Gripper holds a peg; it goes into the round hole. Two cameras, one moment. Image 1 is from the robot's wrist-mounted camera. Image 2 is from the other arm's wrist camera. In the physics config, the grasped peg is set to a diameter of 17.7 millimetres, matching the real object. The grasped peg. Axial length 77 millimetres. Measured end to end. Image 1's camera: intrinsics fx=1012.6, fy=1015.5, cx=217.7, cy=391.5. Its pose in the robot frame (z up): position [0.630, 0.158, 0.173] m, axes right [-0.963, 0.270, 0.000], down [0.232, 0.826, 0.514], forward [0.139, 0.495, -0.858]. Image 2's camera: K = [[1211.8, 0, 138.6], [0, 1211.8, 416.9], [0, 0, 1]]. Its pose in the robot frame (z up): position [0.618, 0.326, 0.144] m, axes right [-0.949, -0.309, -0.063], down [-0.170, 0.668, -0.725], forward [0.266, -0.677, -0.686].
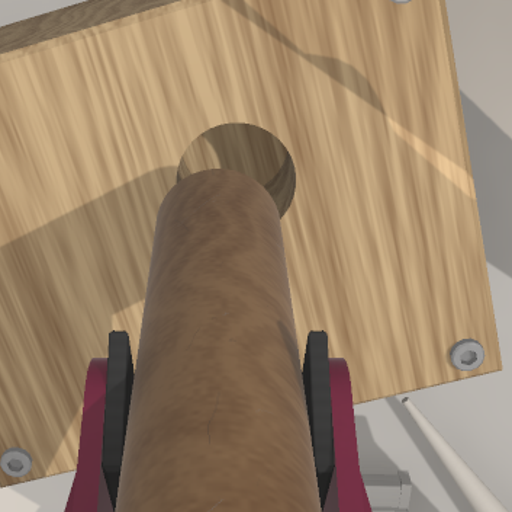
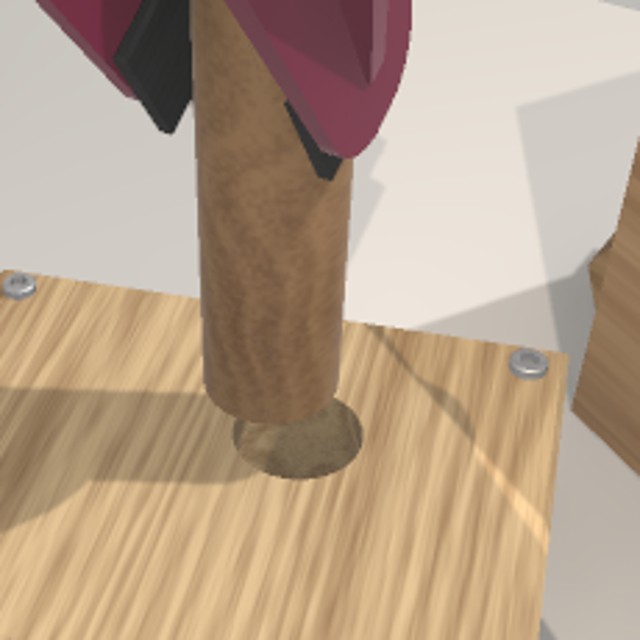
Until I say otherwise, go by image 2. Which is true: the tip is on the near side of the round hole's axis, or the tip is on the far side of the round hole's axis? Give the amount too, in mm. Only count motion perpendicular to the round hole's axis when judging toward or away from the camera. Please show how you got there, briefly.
Image 2: tip at (270,377), round hole at (297,432)
Image 1: tip at (218,229), round hole at (236,182)
Let g be the gap along the axis, d the offset away from image 2's camera, and s the offset to the right in image 2
s ≈ -3.8 mm
In image 2 it looks 7.0 mm out along the axis: 0.72 g + 0.7 d + 0.01 s = 7.0
In image 1 it looks 6.4 mm out along the axis: 0.33 g - 0.86 d - 0.39 s = 6.4
Solving: g = 11.2 mm, d = -1.4 mm
Answer: 1.4 mm to the near side
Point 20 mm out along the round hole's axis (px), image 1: (238,233)
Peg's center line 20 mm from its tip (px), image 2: (272,252)
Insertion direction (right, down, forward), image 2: [0.06, 0.72, 0.69]
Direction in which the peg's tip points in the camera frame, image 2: [0.06, 0.72, 0.69]
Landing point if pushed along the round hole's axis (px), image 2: (269,438)
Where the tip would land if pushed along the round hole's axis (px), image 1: (218,201)
